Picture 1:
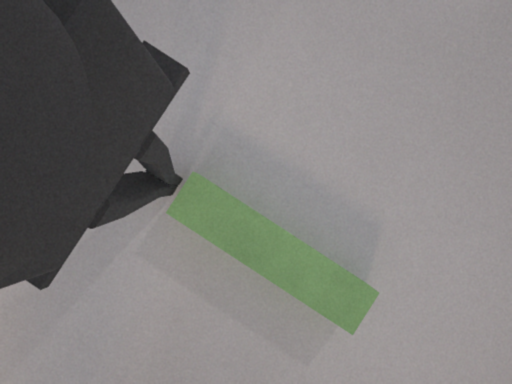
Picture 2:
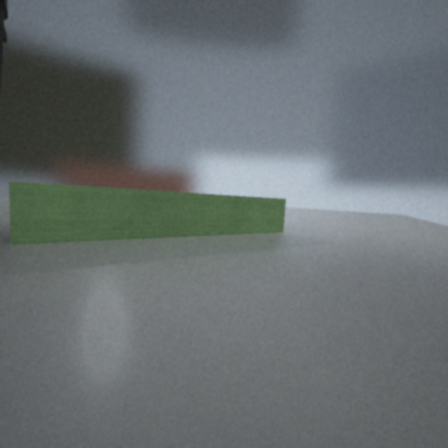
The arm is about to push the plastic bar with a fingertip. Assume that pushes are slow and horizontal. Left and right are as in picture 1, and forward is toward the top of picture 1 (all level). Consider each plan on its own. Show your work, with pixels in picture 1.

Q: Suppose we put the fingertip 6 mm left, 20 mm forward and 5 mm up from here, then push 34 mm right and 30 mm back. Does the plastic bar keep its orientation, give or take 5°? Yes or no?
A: Center of mass: [271, 249]
Path: [156, 152] to [201, 193]
Looking along the push, its line passes 4 mm right of the center of mass.
That leaves almost no lever to turn it.
Answer: Yes

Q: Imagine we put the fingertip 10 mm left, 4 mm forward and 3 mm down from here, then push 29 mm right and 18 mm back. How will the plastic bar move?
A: Center of mass: [271, 249]
Path: [153, 175] to [191, 198]
The line of the push goes through the center of mass.
That leaves almost no lever to turn it.
Answer: It slides along with almost no turn.

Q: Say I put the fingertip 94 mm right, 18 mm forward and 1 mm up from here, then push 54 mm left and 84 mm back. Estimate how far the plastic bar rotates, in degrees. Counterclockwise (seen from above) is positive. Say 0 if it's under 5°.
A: Center of mass: [271, 249]
Path: [289, 155] to [217, 266]
Looking along the push, its line passes 27 mm right of the center of mass.
Pushing on the right turns it counterclockwise.
Answer: 39

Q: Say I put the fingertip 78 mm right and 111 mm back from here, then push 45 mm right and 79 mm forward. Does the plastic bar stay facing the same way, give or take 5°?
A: Center of mass: [271, 249]
Path: [267, 326] to [326, 221]
Looking along the push, its line passes 27 mm right of the center of mass.
Pushing on the right turns it counterclockwise.
Answer: No

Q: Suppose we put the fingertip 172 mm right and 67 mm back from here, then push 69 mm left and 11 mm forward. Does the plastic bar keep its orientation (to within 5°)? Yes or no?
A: Center of mass: [271, 249]
Path: [391, 268] to [300, 253]
The line of the push goes through the center of mass.
The fingertip meets that side 66° from head-on, so it slides along it, and the force ends up left of the center of mass.
That turns it clockwise.
Answer: No

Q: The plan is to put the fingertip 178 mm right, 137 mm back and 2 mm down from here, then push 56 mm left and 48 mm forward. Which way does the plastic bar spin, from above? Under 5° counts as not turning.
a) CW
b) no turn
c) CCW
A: Center of mass: [271, 249]
Path: [399, 360] to [325, 296]
The line of the push goes through the center of mass.
That leaves almost no lever to turn it.
Answer: b

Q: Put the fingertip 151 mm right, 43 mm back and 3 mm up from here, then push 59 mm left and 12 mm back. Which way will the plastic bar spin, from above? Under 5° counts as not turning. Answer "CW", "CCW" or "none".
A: Center of mass: [271, 249]
Path: [365, 236] to [287, 252]
Looking along the push, its line passes 5 mm left of the center of mass.
Pushing on the left turns it clockwise.
Answer: CW

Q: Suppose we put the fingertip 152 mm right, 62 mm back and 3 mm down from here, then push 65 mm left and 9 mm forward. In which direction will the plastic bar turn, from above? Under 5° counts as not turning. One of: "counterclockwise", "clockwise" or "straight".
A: Center of mass: [271, 249]
Path: [363, 260] to [279, 248]
Looking along the push, its line passes 1 mm right of the center of mass.
The fingertip meets that side 65° from head-on, so it slides along it, and the force ends up left of the center of mass.
That turns it clockwise.
Answer: clockwise
